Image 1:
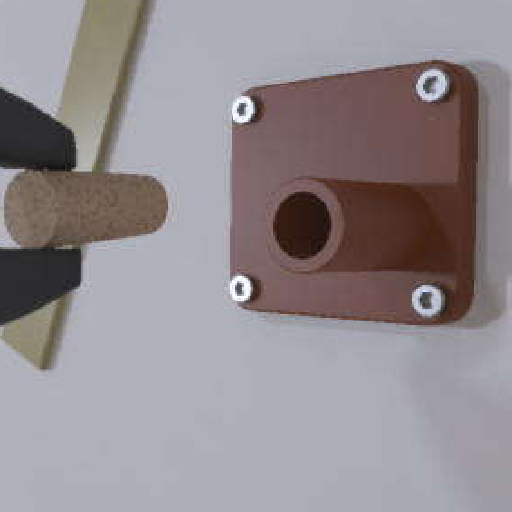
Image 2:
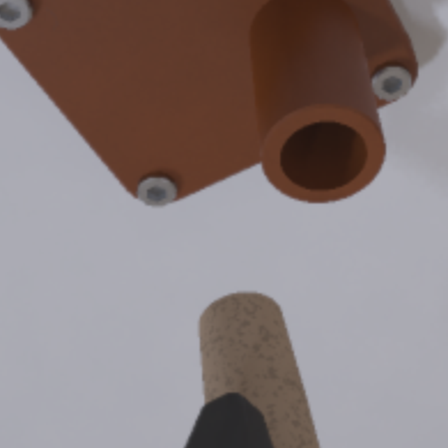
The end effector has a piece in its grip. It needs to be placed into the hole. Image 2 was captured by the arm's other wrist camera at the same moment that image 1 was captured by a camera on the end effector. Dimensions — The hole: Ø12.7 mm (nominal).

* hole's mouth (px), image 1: (301, 225)
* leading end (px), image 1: (144, 204)
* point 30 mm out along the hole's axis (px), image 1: (195, 223)
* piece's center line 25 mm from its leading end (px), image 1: (45, 209)
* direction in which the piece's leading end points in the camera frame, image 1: [0.74, -0.07, 0.67]
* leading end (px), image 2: (240, 321)
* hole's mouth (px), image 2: (323, 156)
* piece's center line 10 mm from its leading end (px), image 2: (252, 383)
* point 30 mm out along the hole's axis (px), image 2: (348, 307)
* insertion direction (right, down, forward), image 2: [-0.12, -0.64, 0.76]
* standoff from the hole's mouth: 28.5 mm
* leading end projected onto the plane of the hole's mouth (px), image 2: (231, 177)
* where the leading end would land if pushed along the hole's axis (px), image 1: (244, 208)

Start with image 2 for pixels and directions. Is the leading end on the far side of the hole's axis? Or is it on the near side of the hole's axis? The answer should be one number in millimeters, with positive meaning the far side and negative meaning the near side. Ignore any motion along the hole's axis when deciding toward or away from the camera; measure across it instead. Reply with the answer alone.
2.0

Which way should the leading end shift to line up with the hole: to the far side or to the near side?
near side

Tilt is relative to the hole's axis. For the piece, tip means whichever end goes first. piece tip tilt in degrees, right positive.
-5.0

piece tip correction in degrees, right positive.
5.0

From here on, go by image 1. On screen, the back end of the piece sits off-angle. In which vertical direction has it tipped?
Down

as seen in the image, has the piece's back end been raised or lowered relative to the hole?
it's been lowered.

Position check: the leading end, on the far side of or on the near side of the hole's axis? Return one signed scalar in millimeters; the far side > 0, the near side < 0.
13.4

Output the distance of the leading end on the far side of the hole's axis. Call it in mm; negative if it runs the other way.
13.4
